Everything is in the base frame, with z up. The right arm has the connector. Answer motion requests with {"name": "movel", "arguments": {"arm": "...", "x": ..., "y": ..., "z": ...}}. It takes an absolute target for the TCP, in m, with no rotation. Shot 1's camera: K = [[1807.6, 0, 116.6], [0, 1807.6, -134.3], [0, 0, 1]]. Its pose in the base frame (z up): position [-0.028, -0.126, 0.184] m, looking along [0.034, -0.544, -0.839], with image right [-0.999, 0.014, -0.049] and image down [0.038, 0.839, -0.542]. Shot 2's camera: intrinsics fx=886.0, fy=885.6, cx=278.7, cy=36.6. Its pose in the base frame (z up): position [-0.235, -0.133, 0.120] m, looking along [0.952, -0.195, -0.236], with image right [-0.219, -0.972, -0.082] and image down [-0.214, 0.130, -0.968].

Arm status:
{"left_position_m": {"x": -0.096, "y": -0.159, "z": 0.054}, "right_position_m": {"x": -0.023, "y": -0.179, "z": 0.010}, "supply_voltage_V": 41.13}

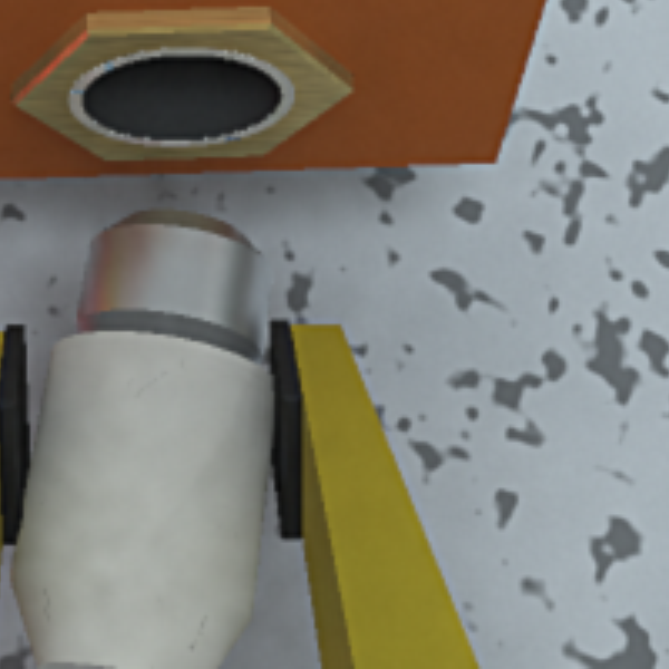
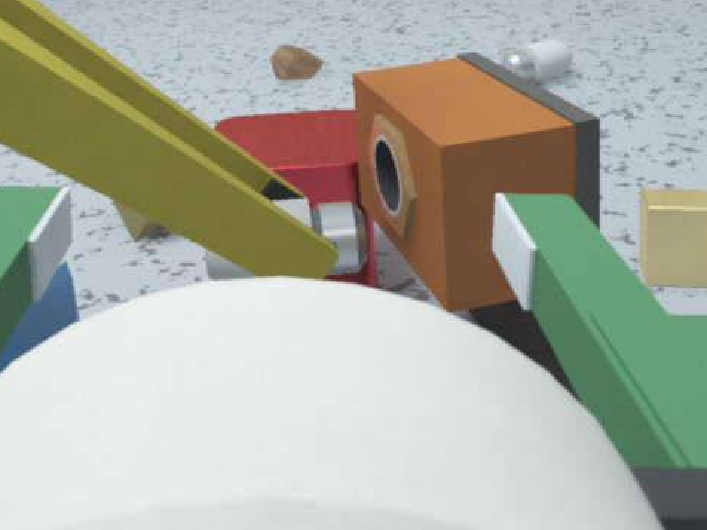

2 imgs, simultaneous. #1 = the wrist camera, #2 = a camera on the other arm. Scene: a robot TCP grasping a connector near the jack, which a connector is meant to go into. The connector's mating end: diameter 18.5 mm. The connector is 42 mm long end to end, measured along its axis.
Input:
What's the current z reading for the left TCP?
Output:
0.054
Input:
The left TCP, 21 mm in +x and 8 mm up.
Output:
{"name": "movel", "arguments": {"arm": "left", "x": -0.075, "y": -0.159, "z": 0.062}}
